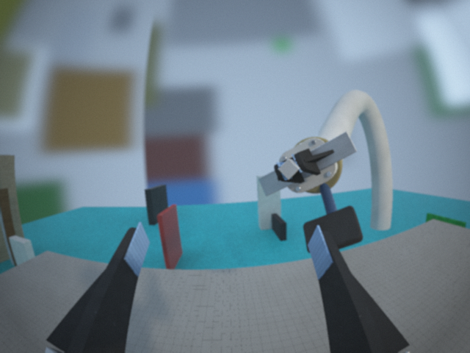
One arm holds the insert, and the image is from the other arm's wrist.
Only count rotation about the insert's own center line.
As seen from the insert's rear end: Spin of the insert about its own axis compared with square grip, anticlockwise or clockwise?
clockwise

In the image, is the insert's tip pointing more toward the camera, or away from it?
toward

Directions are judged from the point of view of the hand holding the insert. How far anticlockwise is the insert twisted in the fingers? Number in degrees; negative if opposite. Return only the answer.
-18
